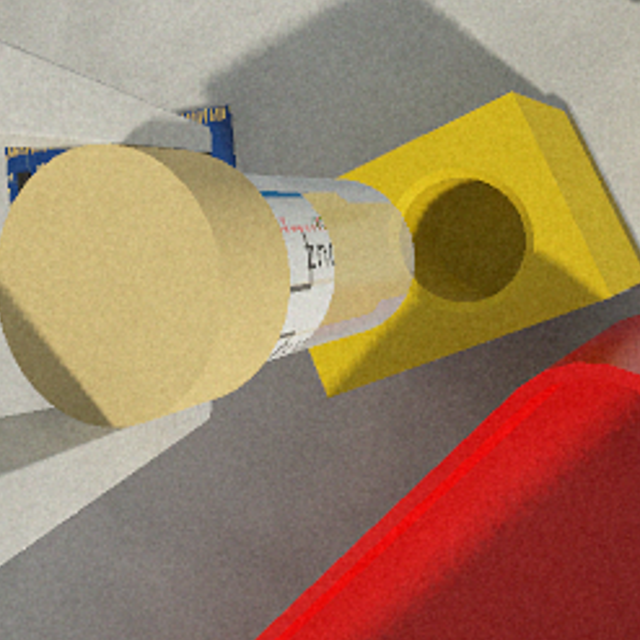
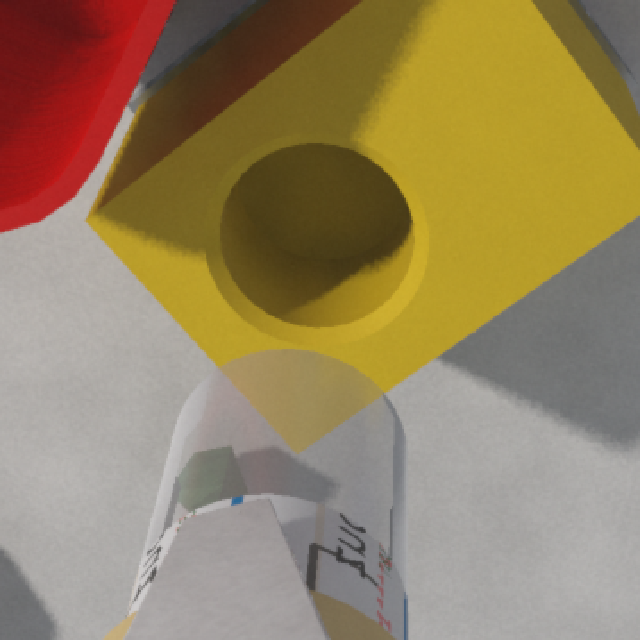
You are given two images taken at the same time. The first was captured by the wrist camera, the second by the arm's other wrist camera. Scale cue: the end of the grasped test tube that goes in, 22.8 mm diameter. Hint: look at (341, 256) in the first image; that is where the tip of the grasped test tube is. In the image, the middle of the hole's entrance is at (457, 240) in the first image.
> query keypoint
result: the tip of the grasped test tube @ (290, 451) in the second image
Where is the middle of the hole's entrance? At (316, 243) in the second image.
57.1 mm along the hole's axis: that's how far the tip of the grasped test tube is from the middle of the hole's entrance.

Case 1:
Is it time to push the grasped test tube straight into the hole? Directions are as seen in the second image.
Yes. It's lined up and straight, so slide it straight in.
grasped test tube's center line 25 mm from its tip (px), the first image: (262, 265)
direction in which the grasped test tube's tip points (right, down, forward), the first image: [0.56, 0.00, 0.83]
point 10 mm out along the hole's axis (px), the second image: (312, 273)
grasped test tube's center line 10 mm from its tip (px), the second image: (284, 502)
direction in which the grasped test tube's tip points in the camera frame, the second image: [0.01, -0.50, 0.86]
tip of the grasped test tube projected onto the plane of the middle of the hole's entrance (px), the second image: (317, 240)
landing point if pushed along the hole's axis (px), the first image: (456, 242)
